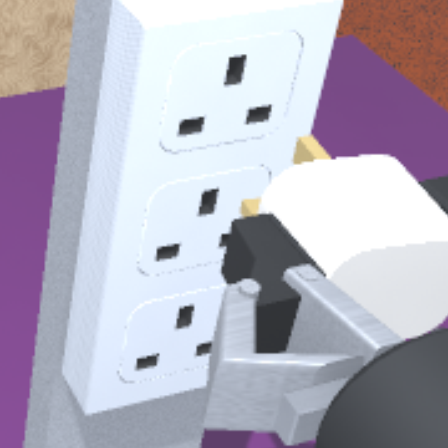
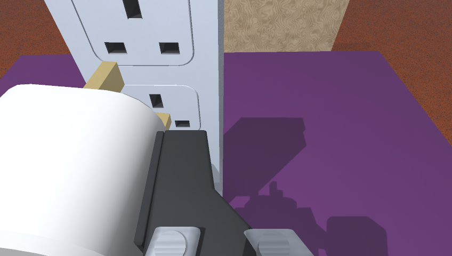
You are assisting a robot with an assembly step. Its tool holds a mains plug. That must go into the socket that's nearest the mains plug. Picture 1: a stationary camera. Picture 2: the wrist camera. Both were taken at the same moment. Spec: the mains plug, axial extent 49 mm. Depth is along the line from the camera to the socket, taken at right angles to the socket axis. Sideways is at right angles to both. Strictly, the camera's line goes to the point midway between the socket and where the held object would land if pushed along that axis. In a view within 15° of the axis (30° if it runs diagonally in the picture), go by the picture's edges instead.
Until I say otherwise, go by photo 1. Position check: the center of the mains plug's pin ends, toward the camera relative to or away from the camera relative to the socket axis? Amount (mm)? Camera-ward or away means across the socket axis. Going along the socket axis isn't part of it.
away, 4.2 mm
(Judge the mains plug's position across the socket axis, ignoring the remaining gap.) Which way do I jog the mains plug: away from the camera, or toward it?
toward
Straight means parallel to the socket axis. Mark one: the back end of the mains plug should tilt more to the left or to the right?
right
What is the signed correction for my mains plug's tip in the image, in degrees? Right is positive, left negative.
-4°
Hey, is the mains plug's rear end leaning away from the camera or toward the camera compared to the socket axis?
toward
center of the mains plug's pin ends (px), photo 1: (295, 170)
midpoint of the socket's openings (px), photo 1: (230, 92)
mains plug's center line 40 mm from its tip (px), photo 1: (371, 268)
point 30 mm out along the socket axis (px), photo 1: (288, 153)
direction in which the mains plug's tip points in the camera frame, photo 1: [-0.21, -0.54, 0.81]
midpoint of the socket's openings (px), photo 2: (137, 26)
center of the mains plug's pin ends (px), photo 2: (122, 91)
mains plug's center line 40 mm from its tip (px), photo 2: (50, 218)
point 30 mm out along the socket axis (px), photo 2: (115, 75)
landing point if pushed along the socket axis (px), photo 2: (143, 37)
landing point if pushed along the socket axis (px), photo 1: (233, 104)
